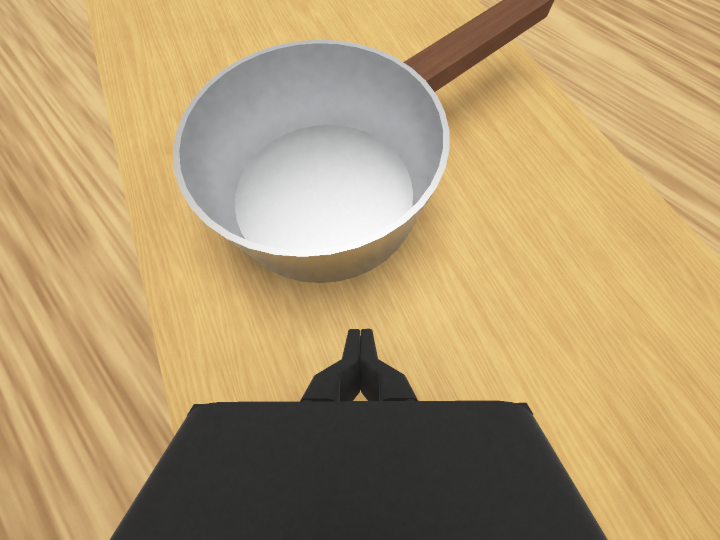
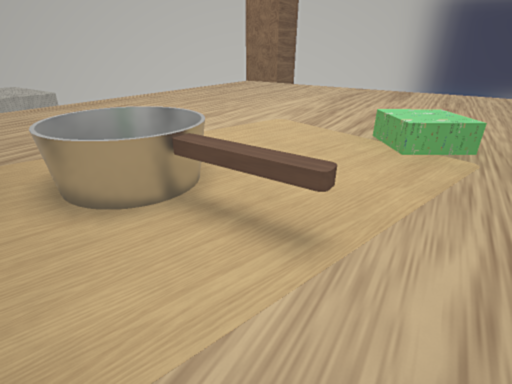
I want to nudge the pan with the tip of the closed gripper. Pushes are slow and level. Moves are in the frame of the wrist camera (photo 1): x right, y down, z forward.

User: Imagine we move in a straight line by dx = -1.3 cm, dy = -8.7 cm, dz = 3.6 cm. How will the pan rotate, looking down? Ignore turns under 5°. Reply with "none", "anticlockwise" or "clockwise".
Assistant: none
